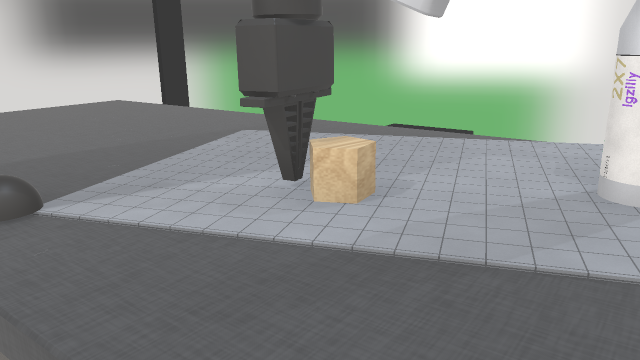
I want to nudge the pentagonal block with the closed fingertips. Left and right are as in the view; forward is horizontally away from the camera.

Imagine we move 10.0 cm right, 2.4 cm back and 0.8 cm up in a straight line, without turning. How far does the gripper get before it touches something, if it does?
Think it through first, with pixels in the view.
Path of the gripper's tip: (292, 178) to (423, 175)
Height above the table: 0.6 cm to 1.4 cm
After 1.0 cm, a finger hits the pentagonal block at (310, 139).
Answer: About 1.0 cm
